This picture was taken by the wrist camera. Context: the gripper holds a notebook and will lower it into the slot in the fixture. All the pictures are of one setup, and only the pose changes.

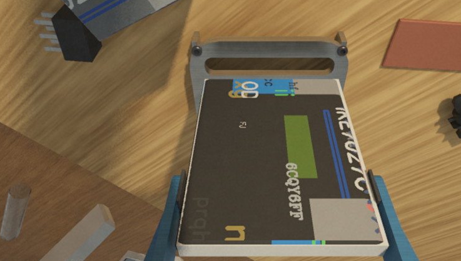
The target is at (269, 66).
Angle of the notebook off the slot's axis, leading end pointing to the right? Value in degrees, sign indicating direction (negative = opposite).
0

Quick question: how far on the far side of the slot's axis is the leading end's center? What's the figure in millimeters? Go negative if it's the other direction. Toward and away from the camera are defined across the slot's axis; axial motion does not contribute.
0

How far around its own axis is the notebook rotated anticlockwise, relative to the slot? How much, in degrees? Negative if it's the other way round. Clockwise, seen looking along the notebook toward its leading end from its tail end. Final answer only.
0
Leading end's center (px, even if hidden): (270, 85)

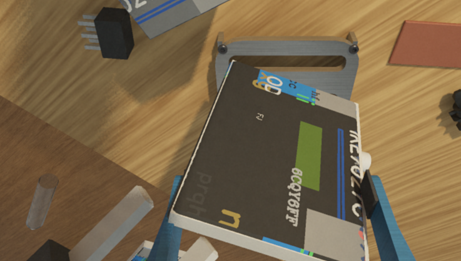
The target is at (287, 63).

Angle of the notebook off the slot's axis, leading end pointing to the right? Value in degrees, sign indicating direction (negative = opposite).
+10

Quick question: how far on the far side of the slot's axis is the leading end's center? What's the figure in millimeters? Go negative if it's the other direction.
-9

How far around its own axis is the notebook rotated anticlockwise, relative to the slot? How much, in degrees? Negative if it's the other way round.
-16
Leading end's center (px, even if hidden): (292, 87)

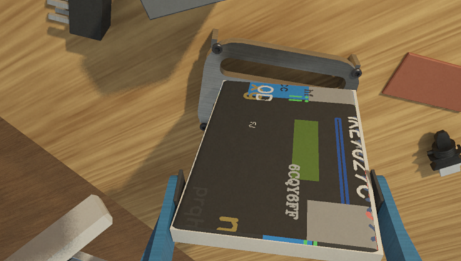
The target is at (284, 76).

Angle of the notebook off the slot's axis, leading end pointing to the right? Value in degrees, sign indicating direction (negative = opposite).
+8

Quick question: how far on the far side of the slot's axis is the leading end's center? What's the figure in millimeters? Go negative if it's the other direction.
0

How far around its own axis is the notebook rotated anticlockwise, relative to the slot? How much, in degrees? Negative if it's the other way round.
+12
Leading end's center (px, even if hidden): (286, 91)

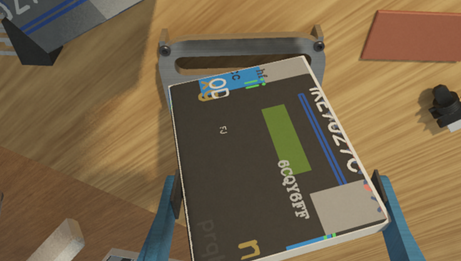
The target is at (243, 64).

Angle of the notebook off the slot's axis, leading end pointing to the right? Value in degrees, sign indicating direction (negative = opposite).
-11

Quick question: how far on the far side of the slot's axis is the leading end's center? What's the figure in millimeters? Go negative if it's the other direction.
-2

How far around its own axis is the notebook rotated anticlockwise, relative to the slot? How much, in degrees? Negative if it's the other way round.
+4
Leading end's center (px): (237, 76)

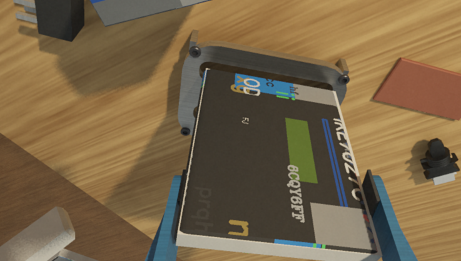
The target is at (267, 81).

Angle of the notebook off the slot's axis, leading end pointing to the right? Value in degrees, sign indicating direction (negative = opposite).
0

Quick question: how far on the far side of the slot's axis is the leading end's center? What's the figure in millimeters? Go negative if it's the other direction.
0

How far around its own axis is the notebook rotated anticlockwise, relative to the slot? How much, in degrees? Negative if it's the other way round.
0
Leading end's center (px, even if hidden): (269, 85)

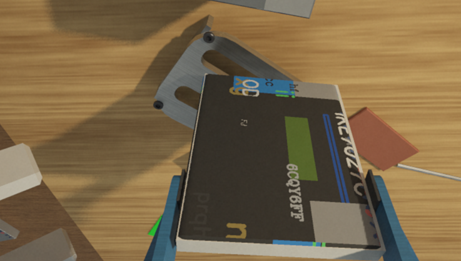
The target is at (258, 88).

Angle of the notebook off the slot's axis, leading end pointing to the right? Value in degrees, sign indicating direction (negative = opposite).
-1

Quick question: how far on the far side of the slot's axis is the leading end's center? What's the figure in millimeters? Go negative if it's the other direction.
-9

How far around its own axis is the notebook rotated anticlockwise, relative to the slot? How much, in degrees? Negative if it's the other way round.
+31
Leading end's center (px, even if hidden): (270, 85)

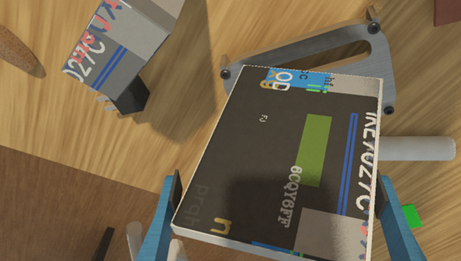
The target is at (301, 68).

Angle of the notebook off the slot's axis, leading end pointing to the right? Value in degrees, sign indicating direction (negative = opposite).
+15

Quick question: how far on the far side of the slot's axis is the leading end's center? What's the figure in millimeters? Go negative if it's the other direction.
-1

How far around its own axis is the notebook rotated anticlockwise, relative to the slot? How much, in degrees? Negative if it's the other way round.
-16
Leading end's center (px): (308, 77)
